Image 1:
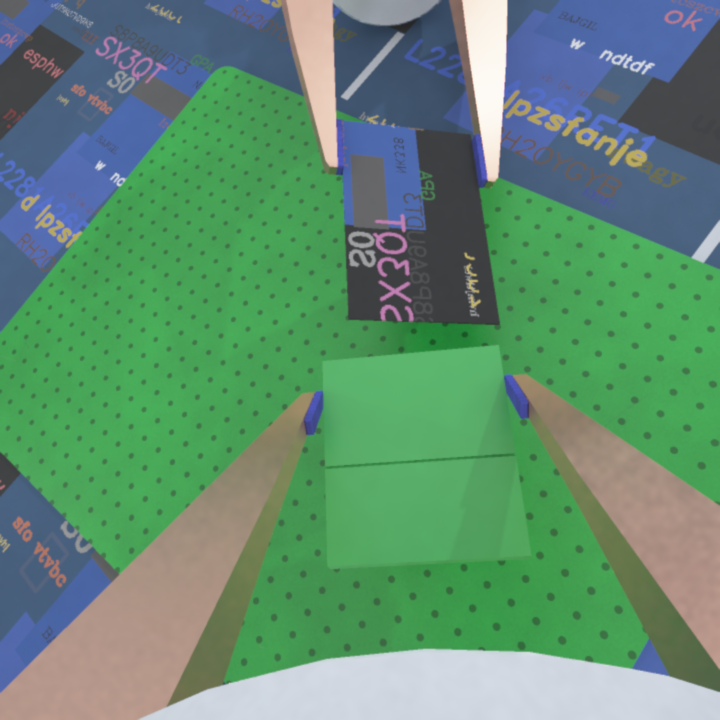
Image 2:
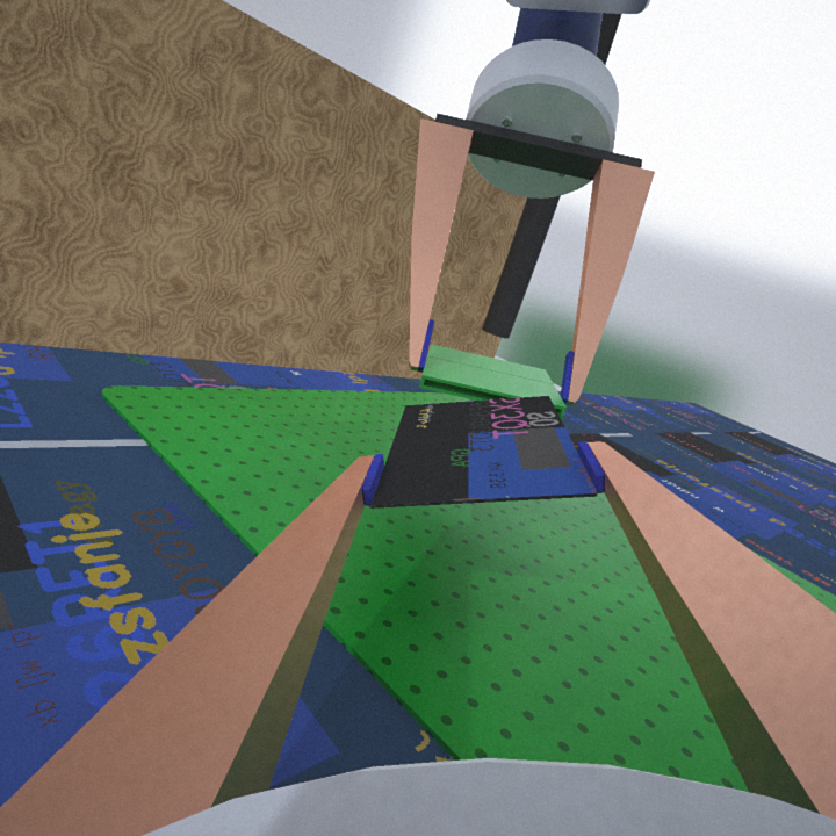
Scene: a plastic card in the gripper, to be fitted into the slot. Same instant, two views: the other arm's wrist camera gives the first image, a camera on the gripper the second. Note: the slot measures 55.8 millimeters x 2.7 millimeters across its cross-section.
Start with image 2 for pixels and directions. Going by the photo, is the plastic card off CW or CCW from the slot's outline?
It's off 17° CCW.
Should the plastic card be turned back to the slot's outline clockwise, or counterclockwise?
clockwise
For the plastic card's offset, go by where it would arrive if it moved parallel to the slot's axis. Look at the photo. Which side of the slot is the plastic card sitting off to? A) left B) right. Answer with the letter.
A
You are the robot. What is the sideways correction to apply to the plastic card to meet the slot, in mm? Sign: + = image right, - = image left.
+6 mm
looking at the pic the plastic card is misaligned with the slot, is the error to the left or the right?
to the left
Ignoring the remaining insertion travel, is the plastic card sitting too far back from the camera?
No.
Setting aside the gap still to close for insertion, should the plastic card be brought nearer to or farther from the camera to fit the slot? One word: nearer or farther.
farther
